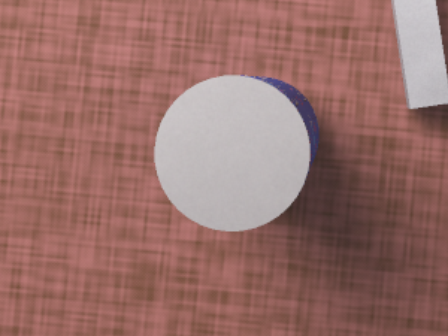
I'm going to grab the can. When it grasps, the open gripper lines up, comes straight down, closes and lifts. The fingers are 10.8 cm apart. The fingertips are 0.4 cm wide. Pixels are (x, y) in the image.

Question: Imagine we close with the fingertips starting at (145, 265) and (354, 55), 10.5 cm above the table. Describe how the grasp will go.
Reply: It's held firmly, and lifts cleanly.
